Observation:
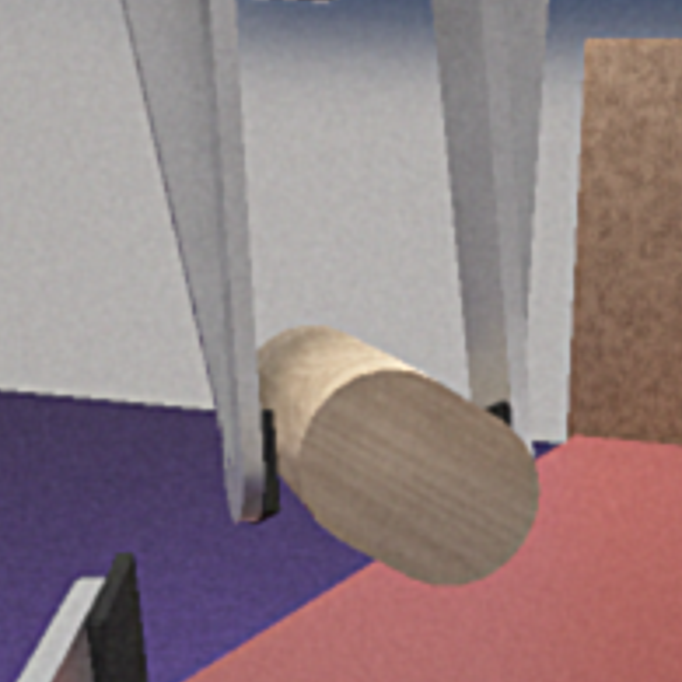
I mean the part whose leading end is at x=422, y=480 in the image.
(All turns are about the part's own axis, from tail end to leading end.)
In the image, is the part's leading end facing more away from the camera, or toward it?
Toward

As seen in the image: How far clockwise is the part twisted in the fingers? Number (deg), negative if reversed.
31.7

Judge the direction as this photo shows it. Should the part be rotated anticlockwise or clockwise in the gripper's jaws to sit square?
Anticlockwise
